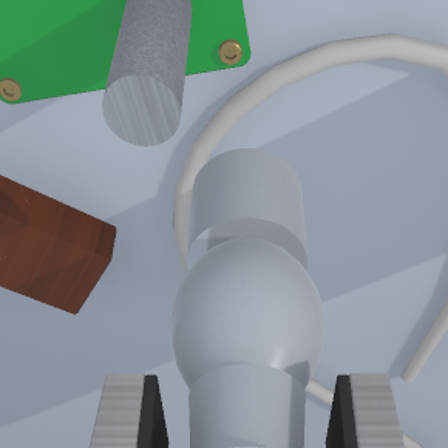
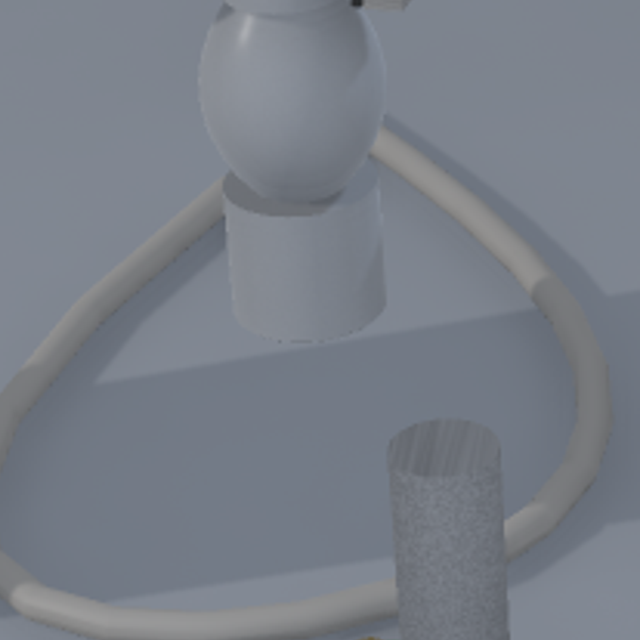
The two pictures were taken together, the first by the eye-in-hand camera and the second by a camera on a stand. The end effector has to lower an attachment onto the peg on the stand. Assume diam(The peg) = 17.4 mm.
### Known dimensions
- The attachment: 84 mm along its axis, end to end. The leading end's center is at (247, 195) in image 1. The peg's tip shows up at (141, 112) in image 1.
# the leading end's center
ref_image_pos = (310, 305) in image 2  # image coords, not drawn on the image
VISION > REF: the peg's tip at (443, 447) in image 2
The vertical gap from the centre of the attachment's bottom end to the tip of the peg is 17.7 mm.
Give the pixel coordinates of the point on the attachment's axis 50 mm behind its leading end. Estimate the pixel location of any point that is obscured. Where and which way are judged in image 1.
(247, 379)
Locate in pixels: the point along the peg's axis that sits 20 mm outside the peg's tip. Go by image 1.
(132, 166)
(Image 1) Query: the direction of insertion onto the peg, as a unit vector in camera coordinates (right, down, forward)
[0.00, -0.79, 0.61]
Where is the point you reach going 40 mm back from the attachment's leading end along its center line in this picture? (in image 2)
(291, 73)
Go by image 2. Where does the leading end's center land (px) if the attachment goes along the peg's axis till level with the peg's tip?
(317, 402)
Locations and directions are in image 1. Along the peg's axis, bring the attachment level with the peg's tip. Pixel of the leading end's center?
(247, 147)
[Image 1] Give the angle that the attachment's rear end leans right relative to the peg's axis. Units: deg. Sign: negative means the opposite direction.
0.0
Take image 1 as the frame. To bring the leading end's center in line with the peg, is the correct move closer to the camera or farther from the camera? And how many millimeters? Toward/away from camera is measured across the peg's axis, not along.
closer, 5.7 mm
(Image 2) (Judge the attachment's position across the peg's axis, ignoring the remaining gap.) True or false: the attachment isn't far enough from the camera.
False
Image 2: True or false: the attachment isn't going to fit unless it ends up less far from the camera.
True
